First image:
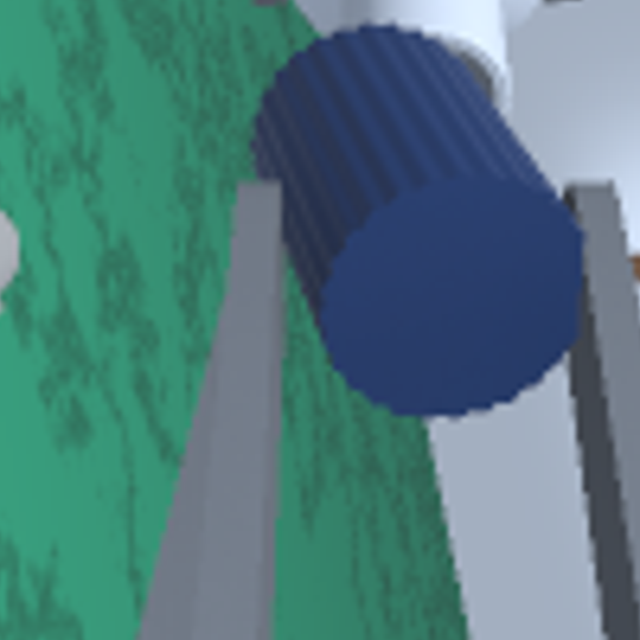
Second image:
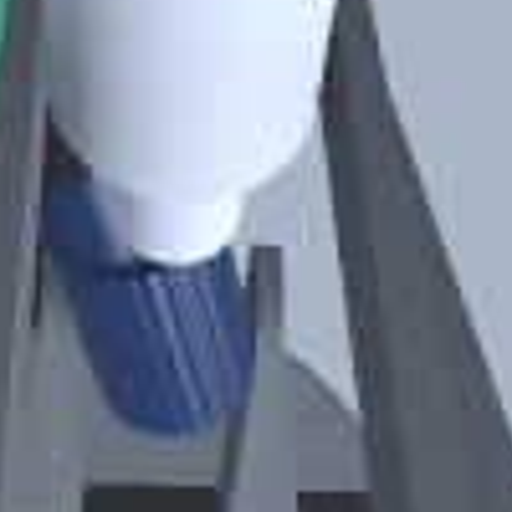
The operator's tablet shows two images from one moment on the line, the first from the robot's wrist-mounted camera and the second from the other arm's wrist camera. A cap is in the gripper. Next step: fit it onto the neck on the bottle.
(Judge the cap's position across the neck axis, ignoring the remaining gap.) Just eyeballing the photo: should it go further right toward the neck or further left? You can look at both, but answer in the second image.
It should go further right.

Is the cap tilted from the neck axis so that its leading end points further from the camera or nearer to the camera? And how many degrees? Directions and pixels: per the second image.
11.6° further

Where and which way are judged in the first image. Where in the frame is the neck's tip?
x=426, y=98

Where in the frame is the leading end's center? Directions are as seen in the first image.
x=367, y=133

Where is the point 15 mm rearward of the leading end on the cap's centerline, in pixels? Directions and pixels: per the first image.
x=411, y=214

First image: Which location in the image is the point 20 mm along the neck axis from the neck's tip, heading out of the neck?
x=435, y=251

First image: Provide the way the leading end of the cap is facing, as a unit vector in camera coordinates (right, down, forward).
[-0.18, -0.42, 0.89]

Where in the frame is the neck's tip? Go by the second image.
x=174, y=205

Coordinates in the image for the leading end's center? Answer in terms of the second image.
x=127, y=210

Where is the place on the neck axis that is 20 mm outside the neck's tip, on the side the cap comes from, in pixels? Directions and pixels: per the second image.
x=169, y=290

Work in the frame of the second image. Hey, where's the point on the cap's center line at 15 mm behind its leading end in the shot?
x=155, y=294

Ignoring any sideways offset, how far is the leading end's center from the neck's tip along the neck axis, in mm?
3.2 mm

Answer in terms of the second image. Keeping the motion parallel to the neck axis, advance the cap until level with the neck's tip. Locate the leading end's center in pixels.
x=128, y=195

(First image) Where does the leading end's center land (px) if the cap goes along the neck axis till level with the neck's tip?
x=366, y=110
